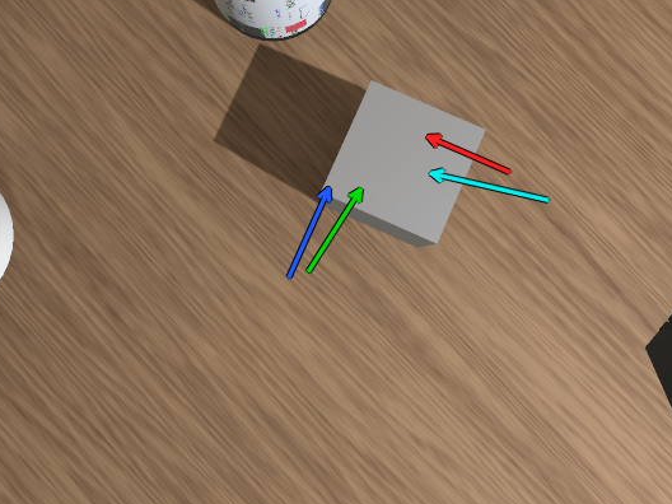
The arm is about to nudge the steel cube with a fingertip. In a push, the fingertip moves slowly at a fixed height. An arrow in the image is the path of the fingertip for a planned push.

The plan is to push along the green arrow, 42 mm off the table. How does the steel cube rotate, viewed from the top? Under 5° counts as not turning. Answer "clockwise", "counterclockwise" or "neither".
clockwise
